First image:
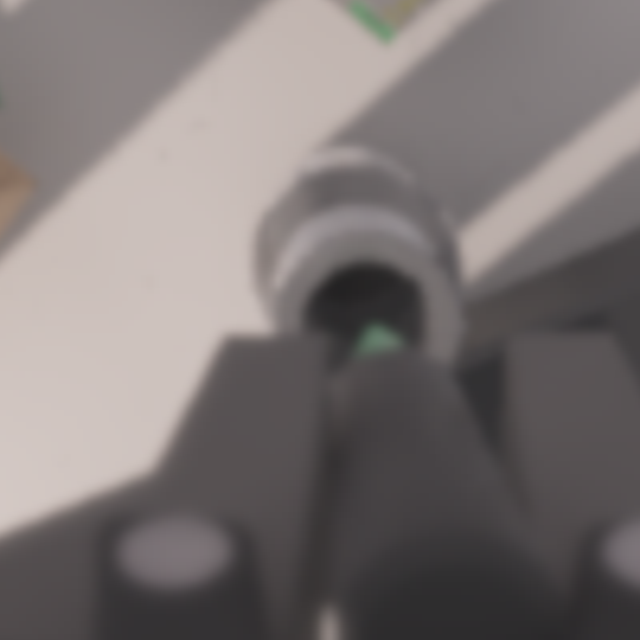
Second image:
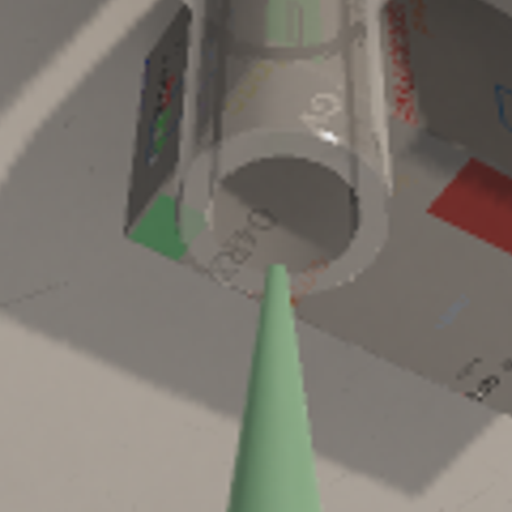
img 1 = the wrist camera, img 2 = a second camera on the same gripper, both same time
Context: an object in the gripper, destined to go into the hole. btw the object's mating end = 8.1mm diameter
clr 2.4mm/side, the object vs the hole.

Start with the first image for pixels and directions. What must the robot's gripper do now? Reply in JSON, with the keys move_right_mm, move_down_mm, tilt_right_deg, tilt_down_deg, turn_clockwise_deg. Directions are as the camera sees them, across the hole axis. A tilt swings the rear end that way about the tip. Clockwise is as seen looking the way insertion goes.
{"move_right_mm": -0.6, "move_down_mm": 0.1, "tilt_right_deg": 0, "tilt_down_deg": 0, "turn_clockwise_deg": 0}
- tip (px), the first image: [376, 336]
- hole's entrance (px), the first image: [367, 326]
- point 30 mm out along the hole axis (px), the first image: [378, 382]
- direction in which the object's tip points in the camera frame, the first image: [-0.08, 0.03, 1.00]
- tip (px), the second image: [276, 271]
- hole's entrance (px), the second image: [283, 217]
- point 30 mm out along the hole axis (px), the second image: [283, 479]
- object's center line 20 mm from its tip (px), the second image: [274, 449]
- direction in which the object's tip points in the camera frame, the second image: [0.00, -0.56, 0.83]
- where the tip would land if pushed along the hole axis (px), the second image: [276, 218]
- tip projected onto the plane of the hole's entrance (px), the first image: [373, 325]
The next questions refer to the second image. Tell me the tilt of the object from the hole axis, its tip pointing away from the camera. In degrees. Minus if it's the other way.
0
